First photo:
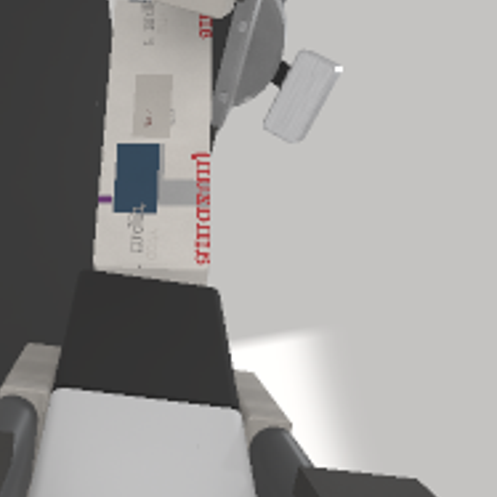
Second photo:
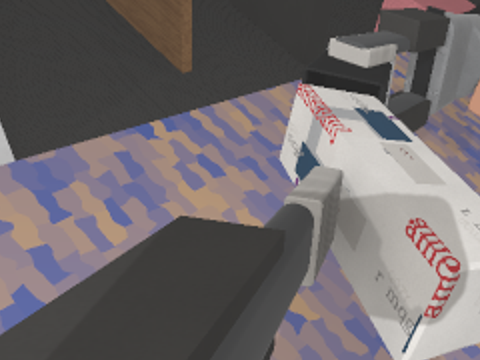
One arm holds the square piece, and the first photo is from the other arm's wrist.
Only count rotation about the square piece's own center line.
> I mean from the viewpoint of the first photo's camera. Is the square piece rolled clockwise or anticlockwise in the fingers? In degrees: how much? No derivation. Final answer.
anticlockwise, 13°

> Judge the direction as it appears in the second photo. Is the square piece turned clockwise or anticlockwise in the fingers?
clockwise

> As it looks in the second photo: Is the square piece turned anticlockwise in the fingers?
no
